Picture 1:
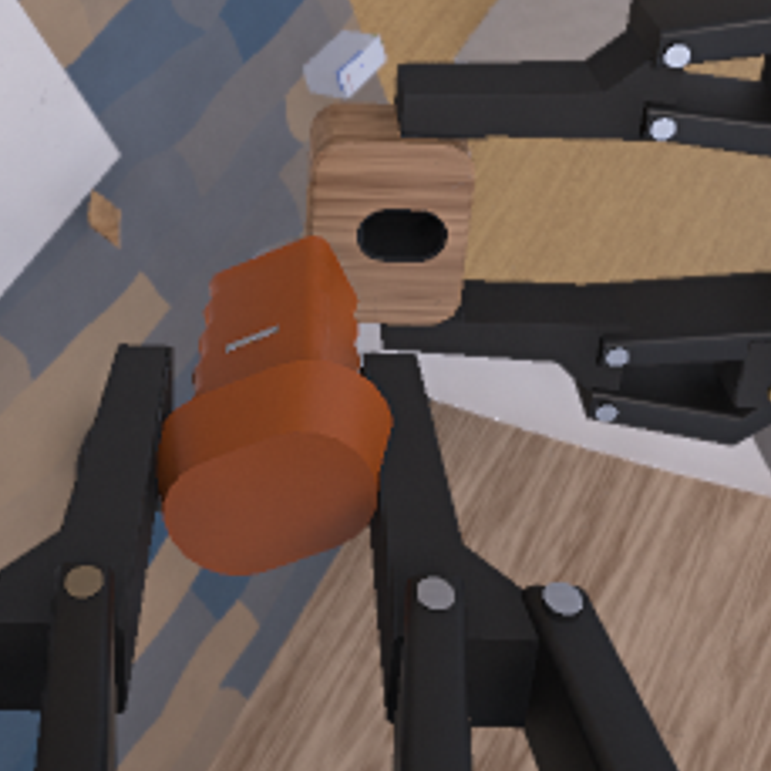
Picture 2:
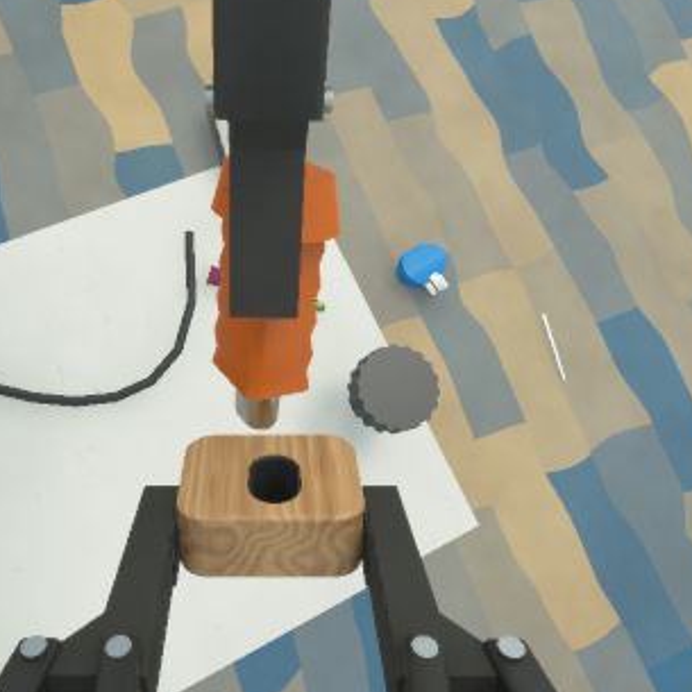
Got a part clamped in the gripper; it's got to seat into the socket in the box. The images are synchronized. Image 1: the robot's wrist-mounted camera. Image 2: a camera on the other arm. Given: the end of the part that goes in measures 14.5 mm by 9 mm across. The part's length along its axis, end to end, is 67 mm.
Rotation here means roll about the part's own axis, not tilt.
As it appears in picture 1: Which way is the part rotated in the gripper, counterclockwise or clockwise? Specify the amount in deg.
counterclockwise, 28°

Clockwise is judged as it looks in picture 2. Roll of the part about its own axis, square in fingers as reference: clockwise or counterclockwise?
counterclockwise
